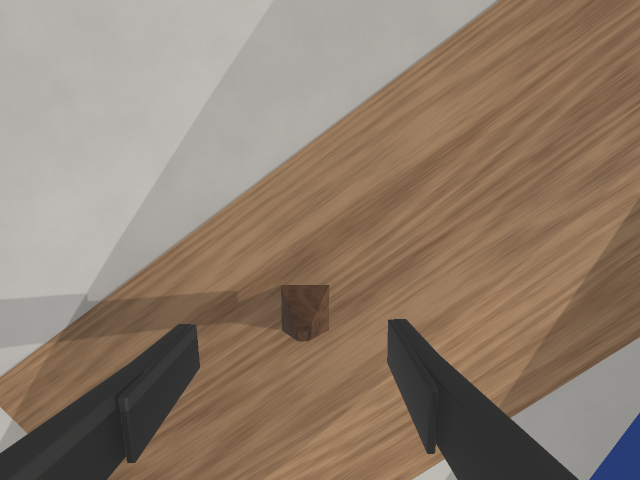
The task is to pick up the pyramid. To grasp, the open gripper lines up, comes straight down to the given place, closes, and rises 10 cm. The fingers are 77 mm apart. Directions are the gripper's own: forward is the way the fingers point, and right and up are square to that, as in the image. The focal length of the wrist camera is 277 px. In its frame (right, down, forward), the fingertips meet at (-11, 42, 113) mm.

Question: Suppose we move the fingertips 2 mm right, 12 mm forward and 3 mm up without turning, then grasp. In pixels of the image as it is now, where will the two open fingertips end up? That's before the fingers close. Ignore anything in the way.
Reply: (215, 326) and (385, 322)

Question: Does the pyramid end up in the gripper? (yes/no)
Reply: no

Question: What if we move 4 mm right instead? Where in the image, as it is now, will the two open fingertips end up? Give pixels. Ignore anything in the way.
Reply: (209, 345) and (397, 340)

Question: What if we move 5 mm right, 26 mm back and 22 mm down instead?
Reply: (185, 450) and (420, 443)

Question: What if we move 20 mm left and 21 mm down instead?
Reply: (155, 394) and (340, 389)

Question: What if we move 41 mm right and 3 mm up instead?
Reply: (298, 335) and (486, 331)

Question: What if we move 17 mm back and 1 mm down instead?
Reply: (178, 372) and (399, 367)

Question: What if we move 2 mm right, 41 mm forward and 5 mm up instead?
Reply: (232, 299) and (372, 295)
